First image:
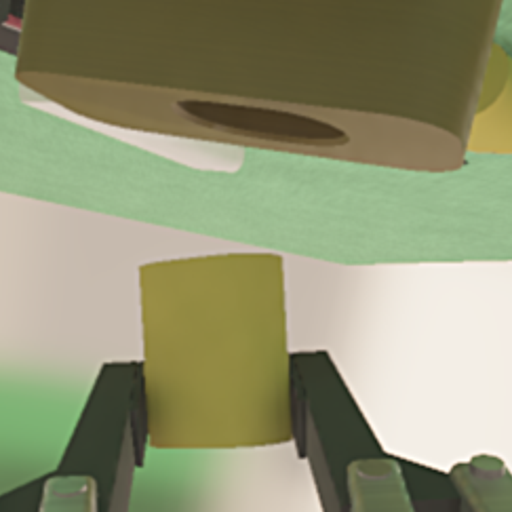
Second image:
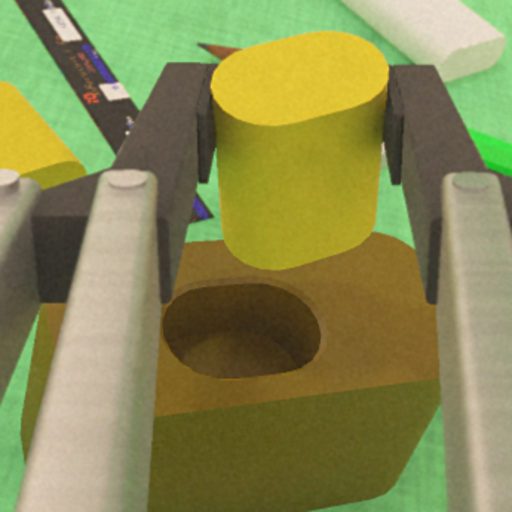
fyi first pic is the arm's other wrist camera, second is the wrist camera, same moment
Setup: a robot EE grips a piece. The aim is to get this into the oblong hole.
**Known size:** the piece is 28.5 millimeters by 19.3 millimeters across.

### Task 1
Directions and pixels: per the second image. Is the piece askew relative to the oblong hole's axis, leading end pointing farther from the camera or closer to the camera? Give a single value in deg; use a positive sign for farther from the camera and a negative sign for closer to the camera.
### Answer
+10

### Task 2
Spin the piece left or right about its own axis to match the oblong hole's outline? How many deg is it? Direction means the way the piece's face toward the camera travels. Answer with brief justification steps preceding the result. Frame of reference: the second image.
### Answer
Across its leading end, its midline runs from (225, 242) to (370, 199)
Matched to the oblong hole, that would run from (224, 239) to (372, 201)
So it's rolled about 3° right
So: 3° left

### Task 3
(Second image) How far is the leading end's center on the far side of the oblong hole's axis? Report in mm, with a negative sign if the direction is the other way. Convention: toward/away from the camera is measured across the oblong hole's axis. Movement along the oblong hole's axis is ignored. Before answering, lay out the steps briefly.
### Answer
The second image: leading end at (299, 220), oblong hole at (244, 325)
The first image: leading end at (209, 263), oblong hole at (258, 124)
Let g be the gap along the axis, d the offset away from the second image's camera, and s the offset to the right in the second image
s ≈ 3.0 mm
In the second image it looks 20.7 mm out along the axis: 0.67 g + 0.74 d - 0.01 s = 20.7
In the first image it looks 26.3 mm out along the axis: 0.98 g + 0.2 d - 0.05 s = 26.3
Solving: g = 26.1 mm, d = 4.4 mm
So: +4.4

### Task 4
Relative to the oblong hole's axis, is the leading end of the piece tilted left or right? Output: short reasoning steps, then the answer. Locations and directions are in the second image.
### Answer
Leading end at (299, 220)
30 mm back along its center line: (300, 97)
If it were straight, that would be at (347, 90)
The difference has a component of 41.2 px left
At about 6.18 px/mm, that's 41.2 / 6.18 = 6.7 mm
Its tail end leans asin(6.7 / 30) = 13° that way, so its leading end points right
So: right

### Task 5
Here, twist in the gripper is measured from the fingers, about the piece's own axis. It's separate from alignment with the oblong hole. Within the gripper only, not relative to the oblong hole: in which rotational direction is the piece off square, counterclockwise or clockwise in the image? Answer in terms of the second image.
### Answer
Counterclockwise
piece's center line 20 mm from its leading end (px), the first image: (215, 367)
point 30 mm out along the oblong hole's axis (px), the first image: (225, 287)
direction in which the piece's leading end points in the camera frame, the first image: [-0.06, -1.00, -0.04]
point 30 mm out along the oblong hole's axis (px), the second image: (283, 213)
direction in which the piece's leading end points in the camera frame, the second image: [-0.02, 0.72, 0.69]
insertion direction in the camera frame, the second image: [-0.27, 0.77, 0.58]
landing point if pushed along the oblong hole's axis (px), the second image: (265, 315)
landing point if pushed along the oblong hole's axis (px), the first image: (237, 124)
